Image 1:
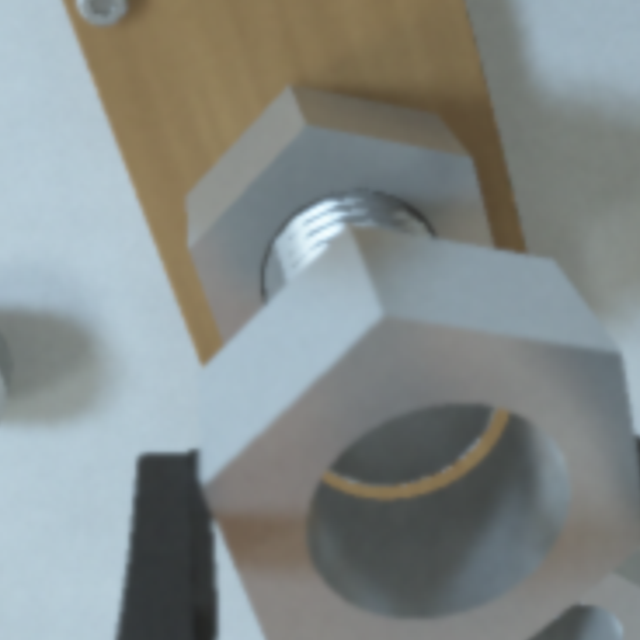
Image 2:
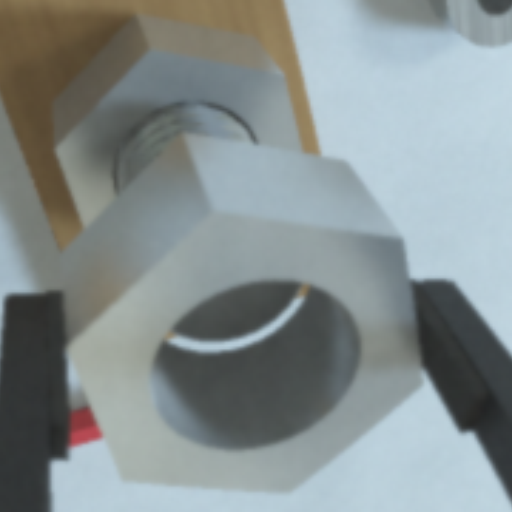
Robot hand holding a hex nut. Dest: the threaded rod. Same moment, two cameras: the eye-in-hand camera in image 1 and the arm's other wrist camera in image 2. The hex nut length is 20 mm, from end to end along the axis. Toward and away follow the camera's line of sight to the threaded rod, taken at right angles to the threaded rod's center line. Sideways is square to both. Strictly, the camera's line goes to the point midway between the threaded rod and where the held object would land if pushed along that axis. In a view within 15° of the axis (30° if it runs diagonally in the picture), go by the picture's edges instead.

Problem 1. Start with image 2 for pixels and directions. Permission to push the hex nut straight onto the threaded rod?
Yes. It's lined up and straight, so slide it straight on.
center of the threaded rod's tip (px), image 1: (398, 402)
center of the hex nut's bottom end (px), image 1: (401, 404)
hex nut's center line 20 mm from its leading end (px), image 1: (439, 516)
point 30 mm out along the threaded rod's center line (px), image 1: (461, 582)
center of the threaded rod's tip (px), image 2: (225, 276)
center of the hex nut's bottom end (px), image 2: (224, 276)
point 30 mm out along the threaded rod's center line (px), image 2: (277, 425)
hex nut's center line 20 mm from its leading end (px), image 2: (256, 368)
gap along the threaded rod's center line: 0.0003 m
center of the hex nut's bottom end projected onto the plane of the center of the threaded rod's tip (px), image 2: (223, 275)
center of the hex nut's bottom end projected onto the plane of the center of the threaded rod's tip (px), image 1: (400, 403)
